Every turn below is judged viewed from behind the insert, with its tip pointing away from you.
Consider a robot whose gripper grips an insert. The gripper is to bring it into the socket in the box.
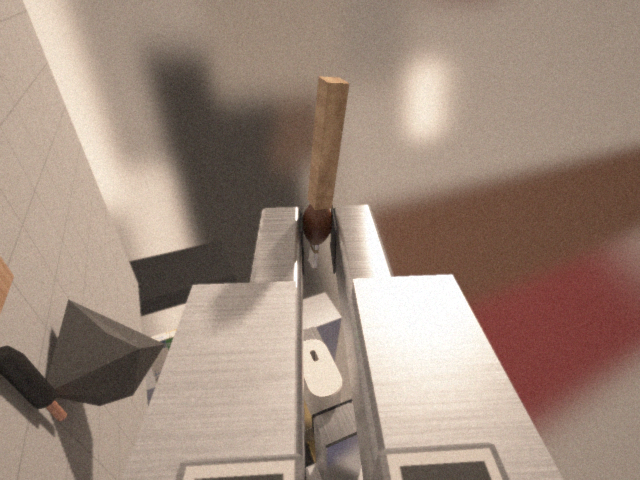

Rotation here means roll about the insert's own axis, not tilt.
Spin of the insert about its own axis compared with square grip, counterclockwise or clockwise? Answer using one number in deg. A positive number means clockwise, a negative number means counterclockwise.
-17
